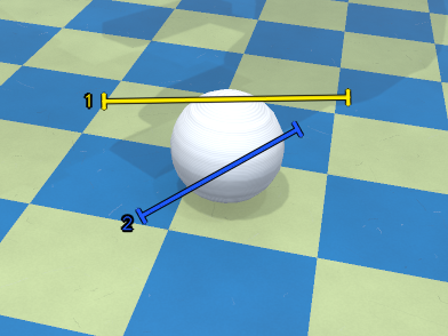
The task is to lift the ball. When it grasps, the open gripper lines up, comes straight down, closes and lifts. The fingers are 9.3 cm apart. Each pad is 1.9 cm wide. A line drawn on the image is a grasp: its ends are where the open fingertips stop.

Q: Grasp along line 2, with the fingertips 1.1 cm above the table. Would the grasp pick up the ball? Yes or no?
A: Yes
